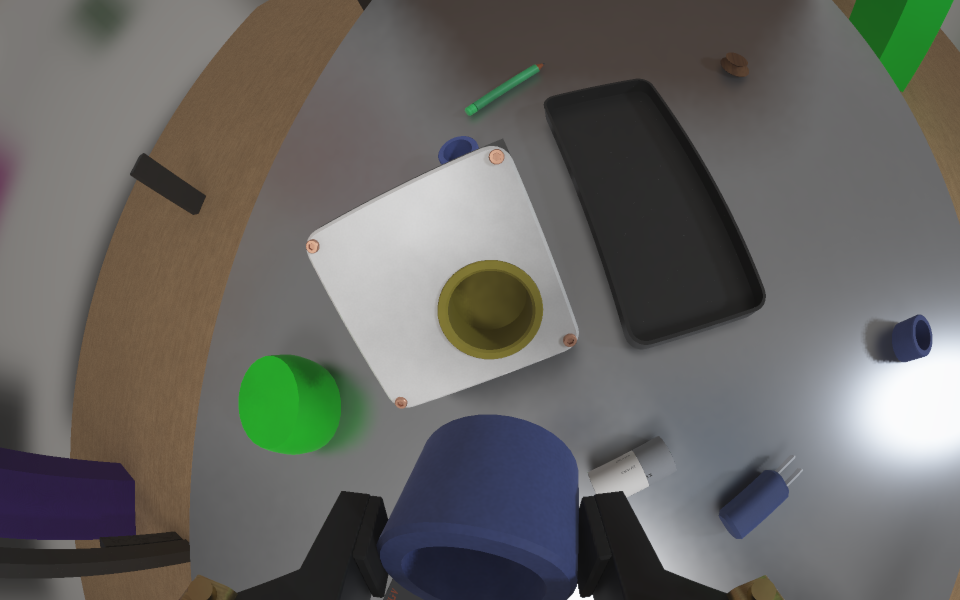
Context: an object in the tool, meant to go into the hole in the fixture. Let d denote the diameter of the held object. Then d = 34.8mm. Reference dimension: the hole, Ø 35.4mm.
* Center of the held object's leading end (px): (498, 475)
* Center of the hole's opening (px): (490, 312)
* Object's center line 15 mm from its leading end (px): (485, 530)
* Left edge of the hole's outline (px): (447, 315)
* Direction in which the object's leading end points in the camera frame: [0.20, -0.34, 0.92]
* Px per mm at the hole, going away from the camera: 2.3
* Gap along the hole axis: 84.6 mm
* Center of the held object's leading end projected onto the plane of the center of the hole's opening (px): (490, 324)
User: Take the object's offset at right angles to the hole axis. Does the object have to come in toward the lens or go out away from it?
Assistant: in
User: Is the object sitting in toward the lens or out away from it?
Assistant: out
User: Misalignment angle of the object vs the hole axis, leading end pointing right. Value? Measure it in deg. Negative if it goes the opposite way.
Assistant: 11
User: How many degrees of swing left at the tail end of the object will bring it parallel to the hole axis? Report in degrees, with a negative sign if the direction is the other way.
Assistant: -11
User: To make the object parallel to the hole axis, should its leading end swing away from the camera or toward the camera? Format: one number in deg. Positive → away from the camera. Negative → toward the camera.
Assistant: 0
